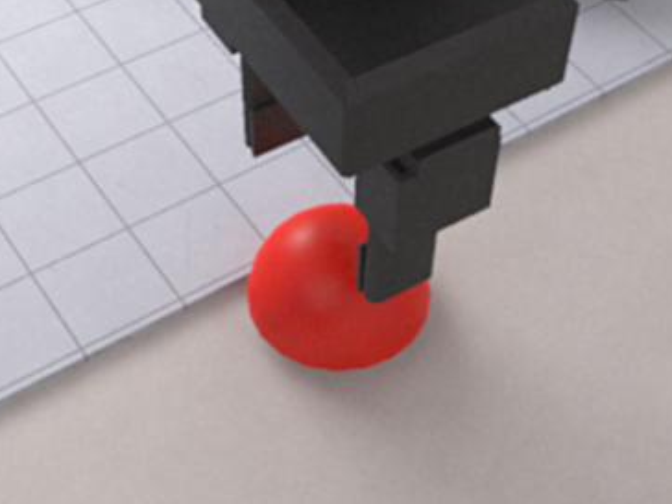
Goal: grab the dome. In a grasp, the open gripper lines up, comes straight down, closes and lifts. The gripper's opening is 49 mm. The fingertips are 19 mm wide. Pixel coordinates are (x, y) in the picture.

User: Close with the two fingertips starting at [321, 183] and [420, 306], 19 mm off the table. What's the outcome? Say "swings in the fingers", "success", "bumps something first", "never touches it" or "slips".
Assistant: slips
